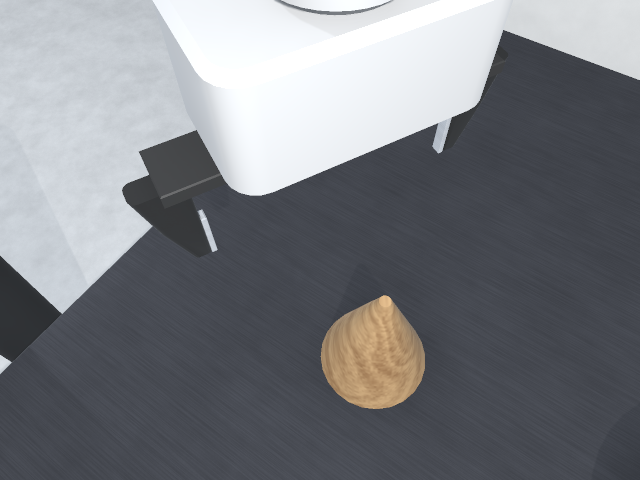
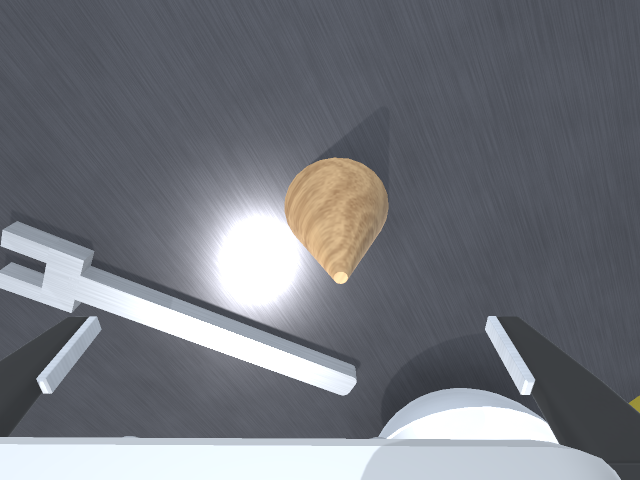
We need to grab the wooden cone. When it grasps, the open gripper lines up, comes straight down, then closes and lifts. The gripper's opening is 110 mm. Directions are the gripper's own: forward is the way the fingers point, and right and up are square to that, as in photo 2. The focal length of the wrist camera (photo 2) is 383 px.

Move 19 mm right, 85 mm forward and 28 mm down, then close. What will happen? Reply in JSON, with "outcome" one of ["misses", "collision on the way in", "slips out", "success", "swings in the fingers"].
{"outcome": "success"}
